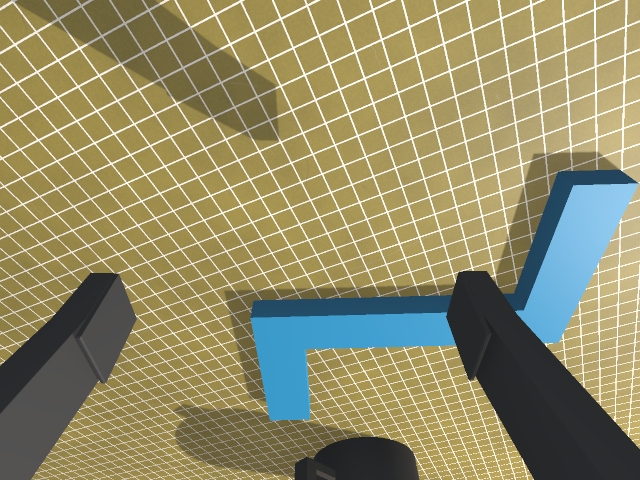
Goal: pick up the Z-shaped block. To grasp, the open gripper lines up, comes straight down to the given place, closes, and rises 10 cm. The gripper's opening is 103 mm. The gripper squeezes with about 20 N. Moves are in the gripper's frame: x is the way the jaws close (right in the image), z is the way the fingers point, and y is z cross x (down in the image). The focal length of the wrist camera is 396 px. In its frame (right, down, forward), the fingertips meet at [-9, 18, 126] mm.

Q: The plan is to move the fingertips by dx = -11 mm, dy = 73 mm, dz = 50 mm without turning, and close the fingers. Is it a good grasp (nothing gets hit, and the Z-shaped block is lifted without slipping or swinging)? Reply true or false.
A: false

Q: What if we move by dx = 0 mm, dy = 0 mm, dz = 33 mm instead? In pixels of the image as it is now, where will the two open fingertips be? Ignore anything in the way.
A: [161, 235] and [427, 234]

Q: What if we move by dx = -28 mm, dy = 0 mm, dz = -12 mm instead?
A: [15, 327] and [366, 324]
